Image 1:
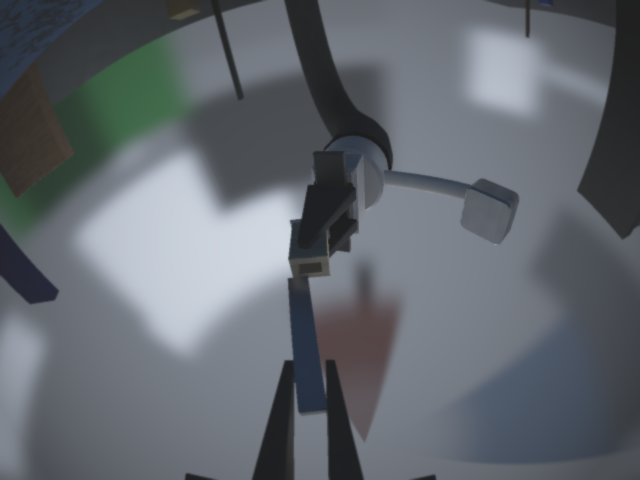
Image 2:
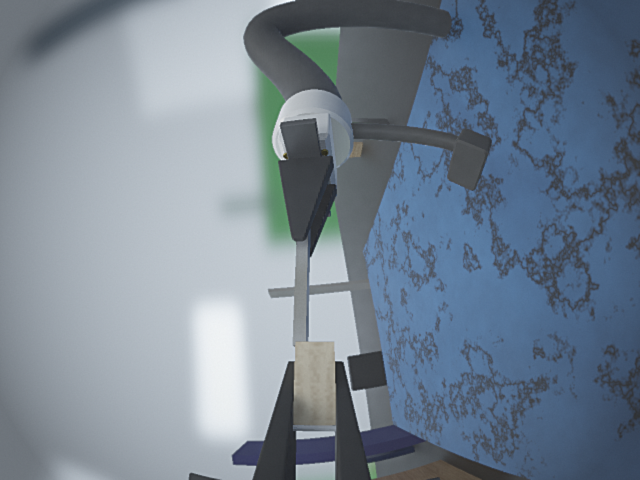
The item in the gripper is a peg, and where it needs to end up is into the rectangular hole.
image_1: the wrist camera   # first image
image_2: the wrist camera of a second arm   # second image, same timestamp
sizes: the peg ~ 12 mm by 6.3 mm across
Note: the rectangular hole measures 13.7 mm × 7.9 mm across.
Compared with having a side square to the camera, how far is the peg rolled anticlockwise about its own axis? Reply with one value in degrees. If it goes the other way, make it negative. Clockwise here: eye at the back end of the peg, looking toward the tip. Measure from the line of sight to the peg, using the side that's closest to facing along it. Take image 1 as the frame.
3
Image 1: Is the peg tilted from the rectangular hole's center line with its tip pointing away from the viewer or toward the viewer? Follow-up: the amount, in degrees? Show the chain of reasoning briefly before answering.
Tip at (298, 279)
50 mm back along its center line: (306, 355)
If it were straight, that would be at (294, 356)
The difference has a component of 1.1 px toward the viewer
At about 0.93 px/mm, that's 1.1 / 0.93 = 1.2 mm
Its back end leans asin(1.2 / 50) = 1° that way, so its tip points away from the viewer
Answer: 1° away
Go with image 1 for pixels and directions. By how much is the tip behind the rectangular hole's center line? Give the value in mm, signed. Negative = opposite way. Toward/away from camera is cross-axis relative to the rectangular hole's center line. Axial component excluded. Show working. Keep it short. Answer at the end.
Image 1: tip at (298, 279), rectangular hole at (309, 268)
Image 2: tip at (300, 347), rectangular hole at (315, 346)
Let g be the gap along the axis, d the offset away from image 1's camera, and s the offset to the right in image 1
s ≈ -6.4 mm
In image 1 it looks 6.8 mm out along the axis: 0.7 g + 0.71 d + 0.02 s = 6.8
In image 2 it looks -0.9 mm out along the axis: 0.98 g - 0.04 d + 0.19 s = -0.9
Solving: g = 0.7 mm, d = 9.1 mm
Answer: 9.1
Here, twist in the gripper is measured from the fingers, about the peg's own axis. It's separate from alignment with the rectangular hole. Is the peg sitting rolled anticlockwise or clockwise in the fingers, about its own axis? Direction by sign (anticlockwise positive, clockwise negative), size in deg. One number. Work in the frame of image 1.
4
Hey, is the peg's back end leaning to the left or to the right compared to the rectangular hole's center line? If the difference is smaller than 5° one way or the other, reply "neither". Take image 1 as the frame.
right
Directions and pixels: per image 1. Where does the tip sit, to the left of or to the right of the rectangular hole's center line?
left
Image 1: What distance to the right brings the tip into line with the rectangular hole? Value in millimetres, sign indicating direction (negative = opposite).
6.4
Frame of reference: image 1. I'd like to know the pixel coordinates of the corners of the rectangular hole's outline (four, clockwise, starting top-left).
(296, 264), (321, 262), (322, 271), (299, 274)
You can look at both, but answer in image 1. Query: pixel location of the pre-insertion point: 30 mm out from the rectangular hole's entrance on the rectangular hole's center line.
(309, 310)
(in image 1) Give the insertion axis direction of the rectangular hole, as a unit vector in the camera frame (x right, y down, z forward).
[-0.02, -0.62, 0.79]
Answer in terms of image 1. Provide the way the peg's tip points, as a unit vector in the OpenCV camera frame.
[-0.13, -0.60, 0.79]
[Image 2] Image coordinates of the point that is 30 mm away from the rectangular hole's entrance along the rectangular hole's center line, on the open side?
(316, 287)
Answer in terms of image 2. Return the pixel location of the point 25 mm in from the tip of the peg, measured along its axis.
(301, 299)
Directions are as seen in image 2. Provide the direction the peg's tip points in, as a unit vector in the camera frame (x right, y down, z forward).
[0.00, 0.88, -0.47]
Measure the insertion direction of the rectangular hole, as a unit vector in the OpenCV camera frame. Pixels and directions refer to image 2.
[0.00, 0.82, -0.57]
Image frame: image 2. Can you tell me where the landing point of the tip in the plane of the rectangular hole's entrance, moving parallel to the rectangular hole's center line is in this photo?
(300, 349)
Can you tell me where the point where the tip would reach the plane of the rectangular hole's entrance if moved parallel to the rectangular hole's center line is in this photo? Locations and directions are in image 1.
(298, 278)
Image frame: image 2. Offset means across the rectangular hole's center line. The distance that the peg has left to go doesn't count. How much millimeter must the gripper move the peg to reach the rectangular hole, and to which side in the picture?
7.1 mm to the right
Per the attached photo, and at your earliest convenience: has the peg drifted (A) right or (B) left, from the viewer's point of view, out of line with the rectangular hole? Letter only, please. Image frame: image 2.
B
